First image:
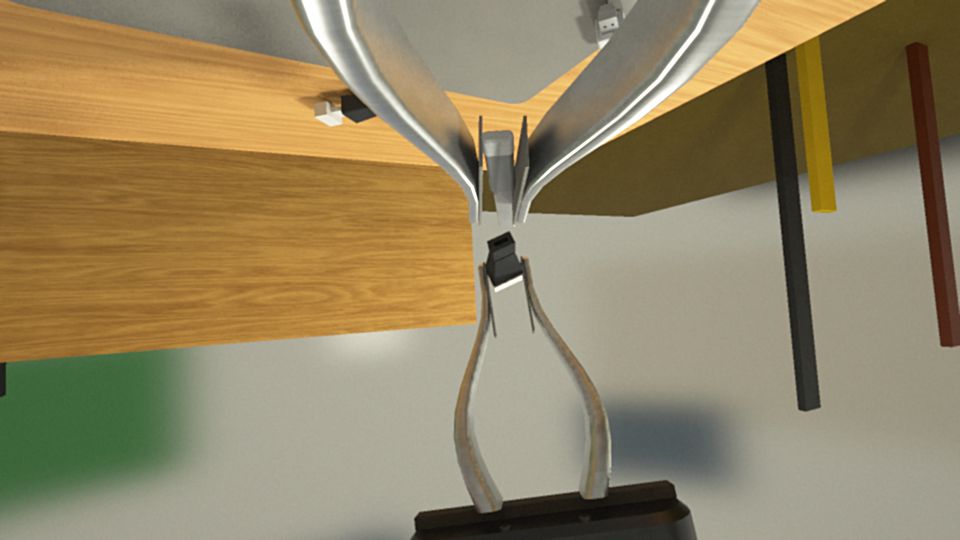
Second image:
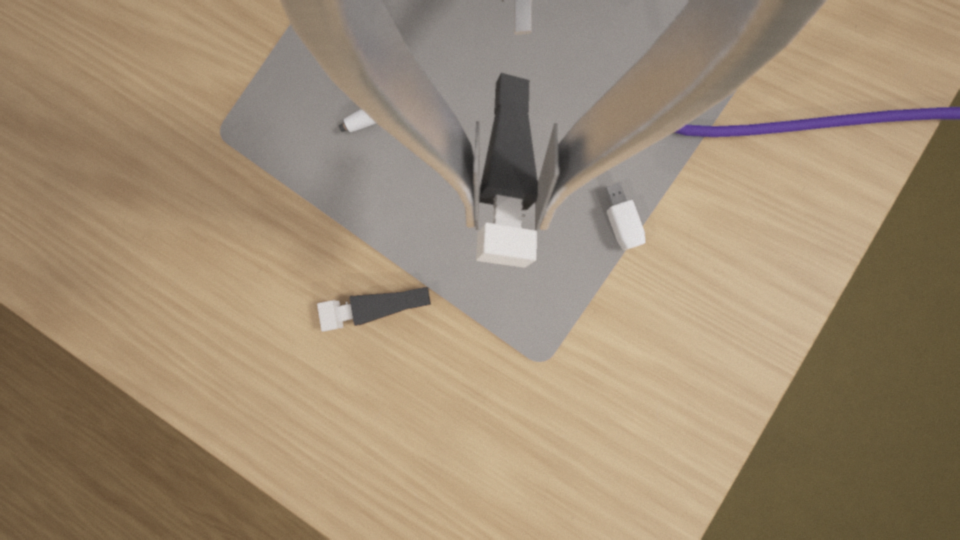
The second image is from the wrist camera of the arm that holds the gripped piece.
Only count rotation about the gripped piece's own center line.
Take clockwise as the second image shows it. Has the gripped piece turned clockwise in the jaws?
Yes

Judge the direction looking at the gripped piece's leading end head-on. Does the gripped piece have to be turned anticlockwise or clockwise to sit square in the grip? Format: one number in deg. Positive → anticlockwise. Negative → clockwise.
-17

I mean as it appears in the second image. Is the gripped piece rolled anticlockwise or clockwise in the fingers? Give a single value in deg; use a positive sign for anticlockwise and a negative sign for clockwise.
-17

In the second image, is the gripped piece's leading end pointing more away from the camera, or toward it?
Away
